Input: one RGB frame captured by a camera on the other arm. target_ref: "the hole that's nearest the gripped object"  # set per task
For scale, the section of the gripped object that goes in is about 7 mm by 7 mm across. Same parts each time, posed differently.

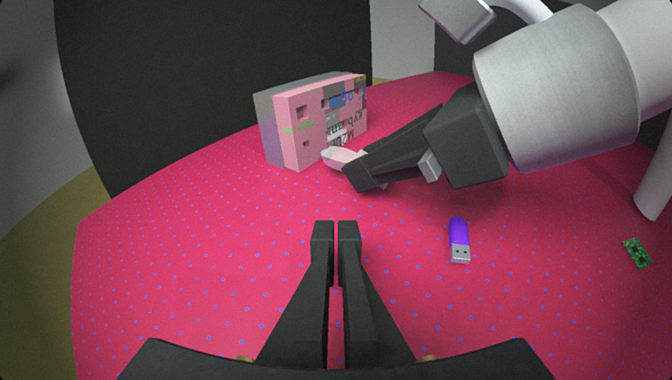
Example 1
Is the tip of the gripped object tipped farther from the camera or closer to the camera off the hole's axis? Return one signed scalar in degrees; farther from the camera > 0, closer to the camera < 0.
0
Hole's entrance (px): (306, 144)
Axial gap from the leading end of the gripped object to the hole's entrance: 18.9 mm

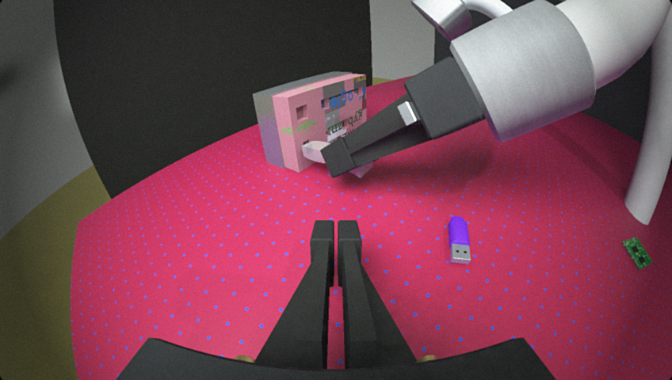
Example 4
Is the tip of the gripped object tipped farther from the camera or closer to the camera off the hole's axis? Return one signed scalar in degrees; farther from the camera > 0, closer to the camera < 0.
0
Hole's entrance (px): (306, 144)
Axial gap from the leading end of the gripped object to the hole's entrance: 1.3 mm

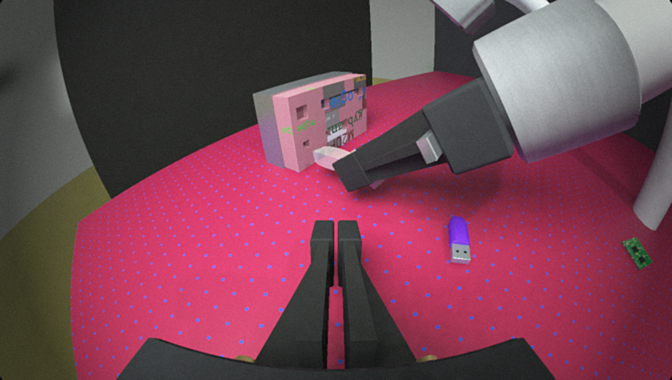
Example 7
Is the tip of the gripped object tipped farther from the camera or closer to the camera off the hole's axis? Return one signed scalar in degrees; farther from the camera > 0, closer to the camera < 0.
2
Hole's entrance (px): (306, 144)
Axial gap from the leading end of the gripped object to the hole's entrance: 18.1 mm

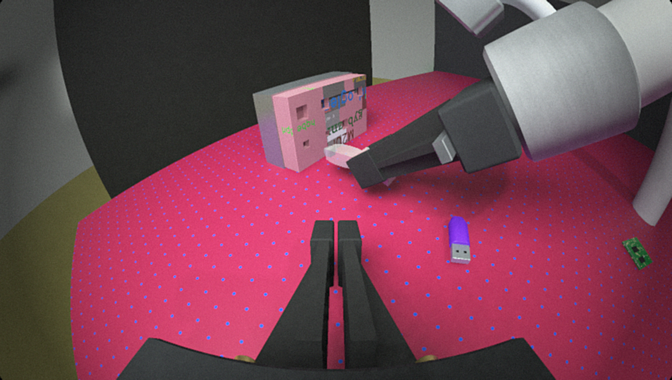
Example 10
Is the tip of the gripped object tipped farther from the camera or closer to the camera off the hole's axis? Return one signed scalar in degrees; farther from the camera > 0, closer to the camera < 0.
0
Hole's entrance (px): (306, 144)
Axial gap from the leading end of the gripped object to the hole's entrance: 22.9 mm

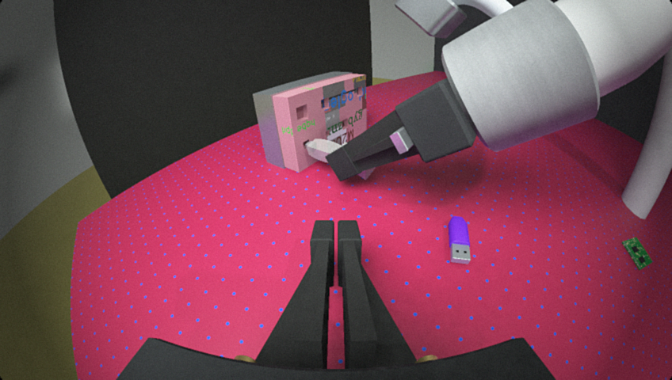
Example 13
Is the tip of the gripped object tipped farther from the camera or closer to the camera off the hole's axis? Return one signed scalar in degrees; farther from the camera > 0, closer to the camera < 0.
-6
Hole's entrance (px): (306, 144)
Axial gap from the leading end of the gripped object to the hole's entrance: 0.4 mm

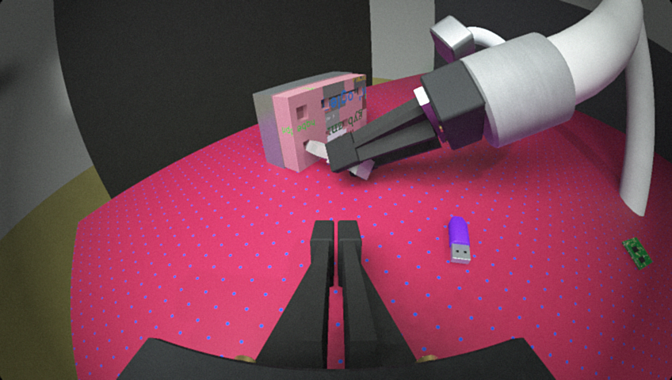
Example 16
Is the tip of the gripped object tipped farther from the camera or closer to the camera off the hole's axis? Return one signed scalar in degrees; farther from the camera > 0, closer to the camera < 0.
4
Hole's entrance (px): (306, 144)
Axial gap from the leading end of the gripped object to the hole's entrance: 0.8 mm

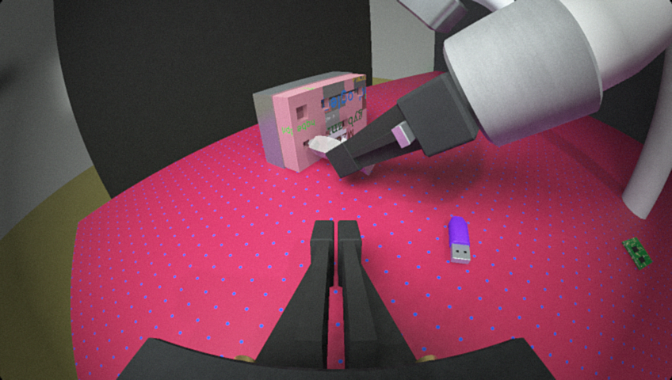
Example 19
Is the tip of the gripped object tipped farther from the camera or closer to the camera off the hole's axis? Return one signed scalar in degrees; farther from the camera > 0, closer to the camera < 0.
0
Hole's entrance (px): (306, 144)
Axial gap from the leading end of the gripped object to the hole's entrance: 0.7 mm

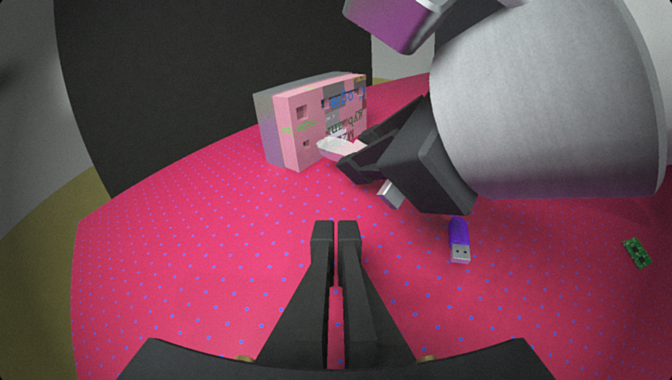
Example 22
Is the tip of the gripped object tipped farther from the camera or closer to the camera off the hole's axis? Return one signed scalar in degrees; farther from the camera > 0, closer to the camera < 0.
-1
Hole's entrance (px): (306, 144)
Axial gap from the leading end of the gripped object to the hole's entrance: 15.2 mm
